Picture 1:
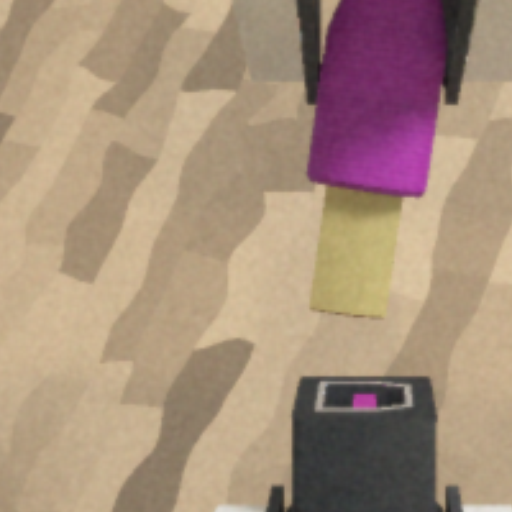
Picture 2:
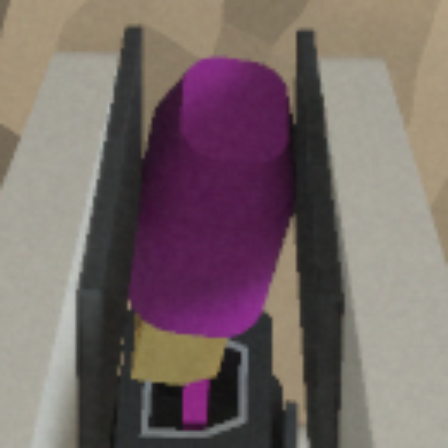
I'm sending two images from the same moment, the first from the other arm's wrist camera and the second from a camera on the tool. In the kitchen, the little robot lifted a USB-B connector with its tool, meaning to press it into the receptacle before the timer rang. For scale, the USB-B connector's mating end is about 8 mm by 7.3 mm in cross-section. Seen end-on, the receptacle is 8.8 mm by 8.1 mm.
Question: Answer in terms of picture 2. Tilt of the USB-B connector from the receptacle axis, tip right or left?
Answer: Left
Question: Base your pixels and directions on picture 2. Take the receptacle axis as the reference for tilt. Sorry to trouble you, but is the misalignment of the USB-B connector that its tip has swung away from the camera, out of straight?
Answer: No
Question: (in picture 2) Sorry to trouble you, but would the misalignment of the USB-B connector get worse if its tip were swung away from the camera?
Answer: No
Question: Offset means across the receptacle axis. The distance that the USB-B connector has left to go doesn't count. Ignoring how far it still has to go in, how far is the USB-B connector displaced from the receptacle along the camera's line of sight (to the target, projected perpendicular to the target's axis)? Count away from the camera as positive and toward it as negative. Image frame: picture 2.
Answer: -0.6 mm
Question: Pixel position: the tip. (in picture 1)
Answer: [347, 309]
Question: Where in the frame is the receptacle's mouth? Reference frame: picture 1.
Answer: [364, 395]
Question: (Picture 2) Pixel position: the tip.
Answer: [176, 342]
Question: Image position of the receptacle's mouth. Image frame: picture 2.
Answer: [195, 382]
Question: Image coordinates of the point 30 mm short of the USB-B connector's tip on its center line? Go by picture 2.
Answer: [230, 128]
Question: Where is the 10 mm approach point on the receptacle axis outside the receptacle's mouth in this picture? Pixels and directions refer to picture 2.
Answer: [195, 328]
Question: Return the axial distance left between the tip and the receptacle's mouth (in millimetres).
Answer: 8.9 mm
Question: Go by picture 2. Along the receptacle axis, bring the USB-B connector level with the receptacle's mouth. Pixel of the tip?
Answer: [177, 390]
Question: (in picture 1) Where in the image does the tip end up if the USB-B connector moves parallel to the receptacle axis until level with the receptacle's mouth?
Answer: [348, 398]
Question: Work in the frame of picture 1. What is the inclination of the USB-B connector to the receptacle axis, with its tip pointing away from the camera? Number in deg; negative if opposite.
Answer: -4
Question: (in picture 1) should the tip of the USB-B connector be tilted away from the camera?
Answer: yes
